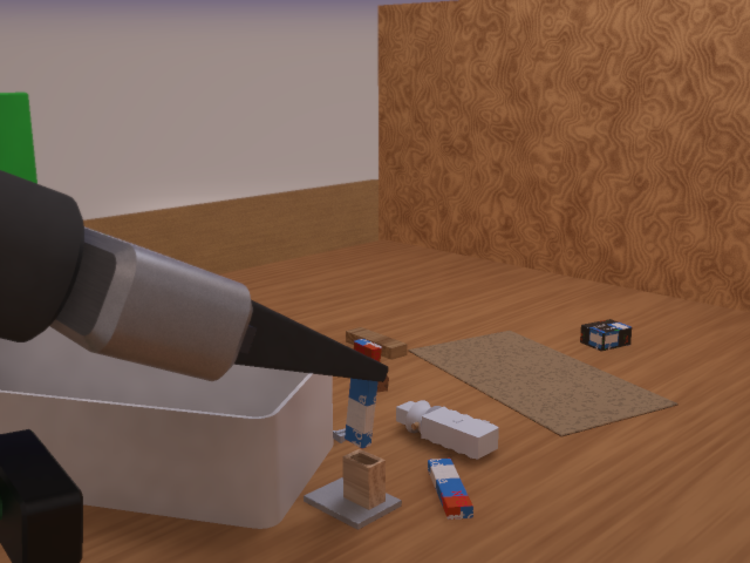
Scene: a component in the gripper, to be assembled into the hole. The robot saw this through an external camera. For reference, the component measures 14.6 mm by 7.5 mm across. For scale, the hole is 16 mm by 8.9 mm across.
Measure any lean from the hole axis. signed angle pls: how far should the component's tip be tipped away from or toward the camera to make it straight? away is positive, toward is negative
-2°

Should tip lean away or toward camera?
toward

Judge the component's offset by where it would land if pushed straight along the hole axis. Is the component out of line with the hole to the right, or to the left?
left

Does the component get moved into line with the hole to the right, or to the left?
right

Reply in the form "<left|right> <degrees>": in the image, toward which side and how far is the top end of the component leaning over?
right 6

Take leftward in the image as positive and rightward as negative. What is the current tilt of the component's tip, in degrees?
6°

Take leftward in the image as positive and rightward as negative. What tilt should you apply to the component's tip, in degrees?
-6°
